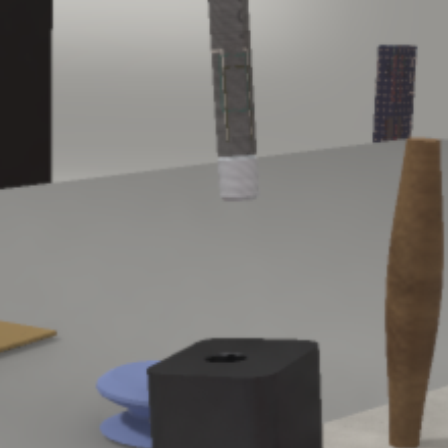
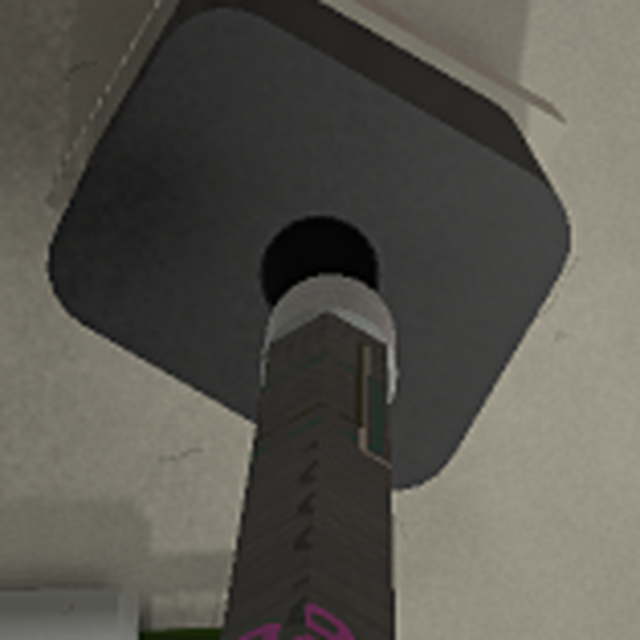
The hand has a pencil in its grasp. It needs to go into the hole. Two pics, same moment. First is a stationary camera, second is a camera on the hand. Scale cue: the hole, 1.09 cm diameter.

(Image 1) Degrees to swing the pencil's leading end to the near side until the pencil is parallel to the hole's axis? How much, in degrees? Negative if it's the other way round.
-2
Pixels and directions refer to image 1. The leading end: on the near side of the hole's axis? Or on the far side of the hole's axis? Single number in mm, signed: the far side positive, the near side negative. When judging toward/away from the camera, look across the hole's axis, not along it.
0.4
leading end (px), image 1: (239, 200)
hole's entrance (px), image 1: (226, 357)
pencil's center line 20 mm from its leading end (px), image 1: (235, 120)
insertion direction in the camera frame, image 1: [0.06, 0.98, 0.19]
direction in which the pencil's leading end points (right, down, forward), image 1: [0.06, 0.99, 0.15]
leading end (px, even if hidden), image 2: (331, 334)
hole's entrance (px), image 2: (319, 275)
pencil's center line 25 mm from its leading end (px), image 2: (324, 439)
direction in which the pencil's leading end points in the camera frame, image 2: [0.04, -0.04, 1.00]
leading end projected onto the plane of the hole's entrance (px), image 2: (323, 218)
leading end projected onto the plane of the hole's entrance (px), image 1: (247, 356)
